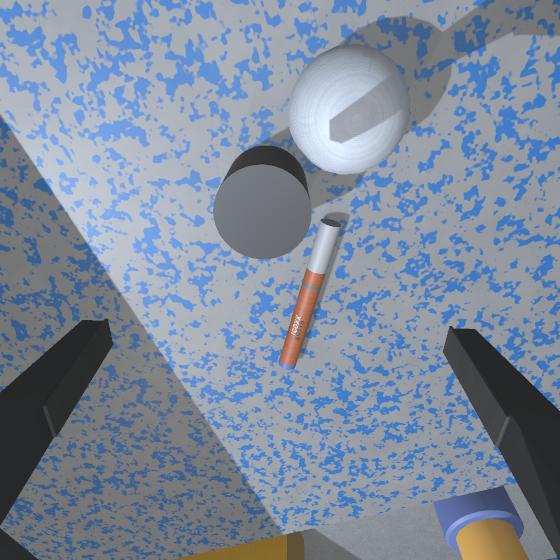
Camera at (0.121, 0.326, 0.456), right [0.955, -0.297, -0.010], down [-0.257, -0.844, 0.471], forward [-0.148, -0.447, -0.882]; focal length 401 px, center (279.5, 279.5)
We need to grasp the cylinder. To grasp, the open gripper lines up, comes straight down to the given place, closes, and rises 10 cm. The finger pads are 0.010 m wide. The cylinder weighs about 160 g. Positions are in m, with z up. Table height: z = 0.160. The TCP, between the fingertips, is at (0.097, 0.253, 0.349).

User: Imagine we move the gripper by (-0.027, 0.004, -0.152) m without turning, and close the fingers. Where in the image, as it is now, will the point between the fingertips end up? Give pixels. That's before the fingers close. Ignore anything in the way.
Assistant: (241, 205)

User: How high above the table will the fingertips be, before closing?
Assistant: 0.038 m

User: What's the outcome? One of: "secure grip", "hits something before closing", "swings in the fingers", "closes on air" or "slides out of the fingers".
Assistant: secure grip
